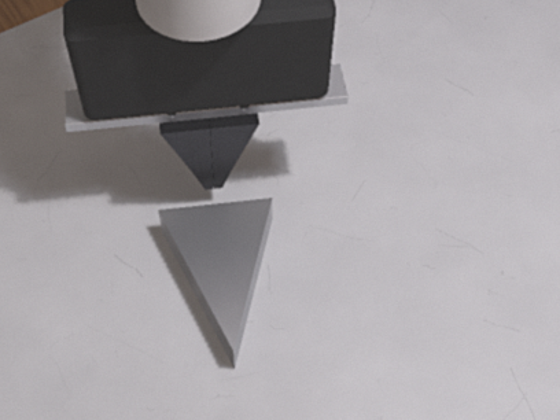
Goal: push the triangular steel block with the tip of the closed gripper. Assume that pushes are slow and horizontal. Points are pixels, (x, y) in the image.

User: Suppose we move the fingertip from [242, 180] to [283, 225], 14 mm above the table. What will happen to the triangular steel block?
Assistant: It slides, and turns clockwise by about 30° (seen from above).
